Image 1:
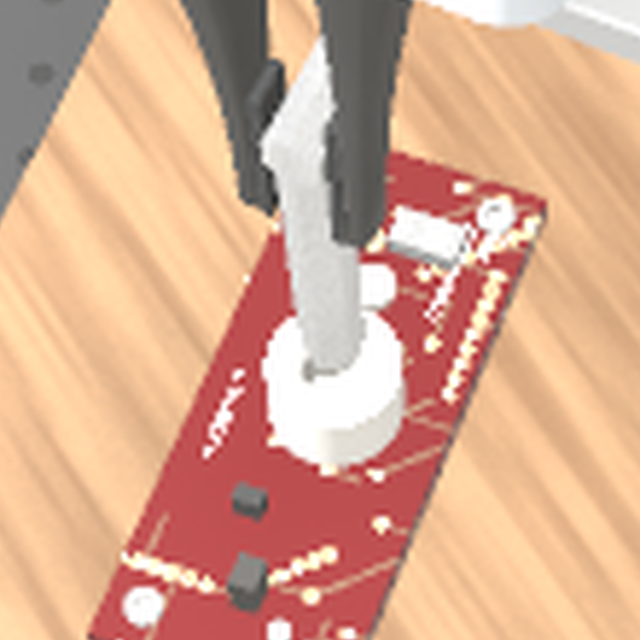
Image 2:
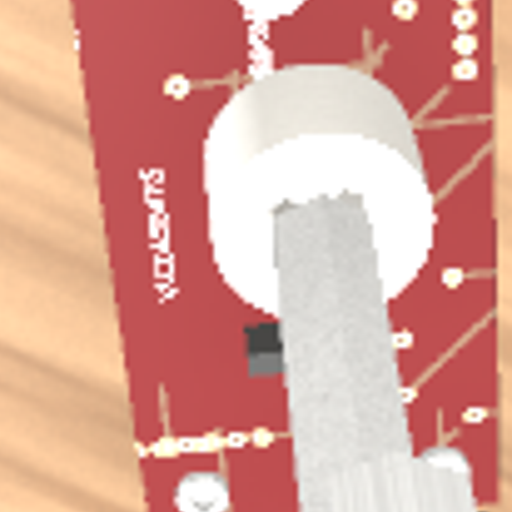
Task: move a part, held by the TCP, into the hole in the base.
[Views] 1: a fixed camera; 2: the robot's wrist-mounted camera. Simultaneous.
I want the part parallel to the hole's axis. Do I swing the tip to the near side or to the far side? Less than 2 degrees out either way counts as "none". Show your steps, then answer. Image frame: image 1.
If it were straight, the part would be seen about 28° from end-on
It's seen about 28° from end-on
Its rear end leans 28 - 28 = 0°
Final answer: none
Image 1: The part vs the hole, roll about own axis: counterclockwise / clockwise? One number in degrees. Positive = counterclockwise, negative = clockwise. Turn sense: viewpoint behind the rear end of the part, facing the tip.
-4
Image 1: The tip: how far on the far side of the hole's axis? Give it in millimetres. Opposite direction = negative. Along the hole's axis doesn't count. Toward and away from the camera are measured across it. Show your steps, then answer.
Image 1: tip at (334, 344), hole at (333, 364)
Image 2: tip at (321, 234), hole at (322, 230)
Let g be the gap along the axis, d the offset away from image 1's camera, and s the offset to the right in image 1
s ≈ 0.3 mm
In image 1 it looks 2.5 mm out along the axis: 0.47 g + 0.88 d = 2.5
In image 2 it looks 0.3 mm out along the axis: 0.55 g - 0.78 d - 0.29 s = 0.3
Solving: g = 2.7 mm, d = 1.4 mm
Final answer: 1.4
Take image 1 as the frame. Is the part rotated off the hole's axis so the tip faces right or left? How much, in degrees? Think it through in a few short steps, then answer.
Tip at (334, 344)
50 mm back along its center line: (308, 144)
If it were straight, that would be at (318, 139)
The difference has a component of 11.0 px left
At about 8.64 px/mm, that's 11.0 / 8.64 = 1.3 mm
Its rear end leans asin(1.3 / 50) = 1° that way, so its tip points right
Final answer: right, 1 degree
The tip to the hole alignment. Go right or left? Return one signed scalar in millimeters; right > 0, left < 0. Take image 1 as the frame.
-0.3
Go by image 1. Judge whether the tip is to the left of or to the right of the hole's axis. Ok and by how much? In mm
right, 0.3 mm
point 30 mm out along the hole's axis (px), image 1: (324, 248)
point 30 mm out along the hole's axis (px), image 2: (366, 470)
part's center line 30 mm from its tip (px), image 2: (356, 488)
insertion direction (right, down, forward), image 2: [-0.01, -0.60, 0.80]
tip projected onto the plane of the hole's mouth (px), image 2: (317, 216)
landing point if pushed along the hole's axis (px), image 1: (335, 354)
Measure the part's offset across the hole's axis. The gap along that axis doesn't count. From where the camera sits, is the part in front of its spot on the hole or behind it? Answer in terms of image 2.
in front
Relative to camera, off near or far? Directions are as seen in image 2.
Near
